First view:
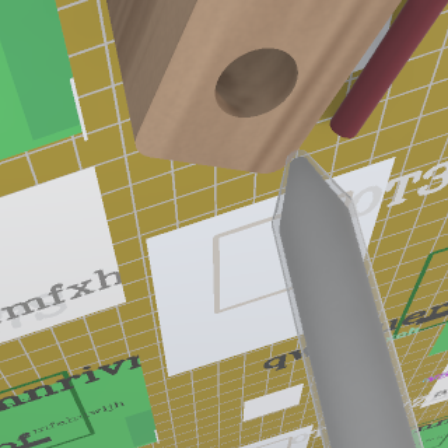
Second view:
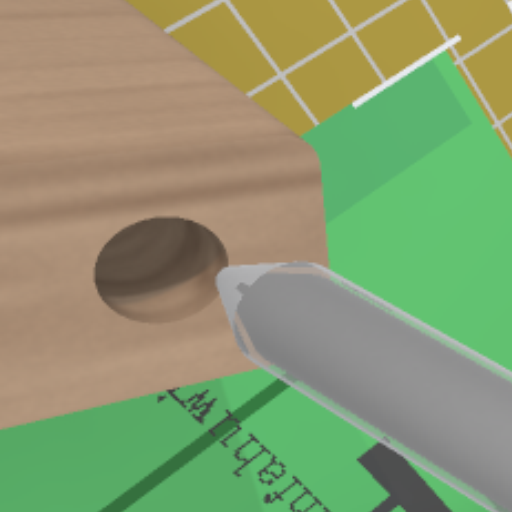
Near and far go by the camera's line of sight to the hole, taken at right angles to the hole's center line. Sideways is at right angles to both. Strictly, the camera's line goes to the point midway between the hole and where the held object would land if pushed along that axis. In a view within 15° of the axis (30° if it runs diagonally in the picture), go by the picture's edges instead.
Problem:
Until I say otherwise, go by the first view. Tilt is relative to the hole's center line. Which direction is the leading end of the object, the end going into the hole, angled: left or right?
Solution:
right
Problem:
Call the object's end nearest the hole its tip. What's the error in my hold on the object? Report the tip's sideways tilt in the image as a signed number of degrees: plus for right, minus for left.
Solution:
4°
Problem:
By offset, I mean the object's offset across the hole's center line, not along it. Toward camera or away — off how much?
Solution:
3.4 mm away from the camera.
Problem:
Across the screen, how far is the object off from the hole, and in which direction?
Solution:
1.6 mm to the right
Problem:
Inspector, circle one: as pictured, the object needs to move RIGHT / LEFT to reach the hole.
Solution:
Left
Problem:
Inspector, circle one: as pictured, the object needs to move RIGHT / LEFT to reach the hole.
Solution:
Left
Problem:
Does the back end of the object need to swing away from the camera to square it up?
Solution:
No
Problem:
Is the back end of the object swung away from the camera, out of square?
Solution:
Yes
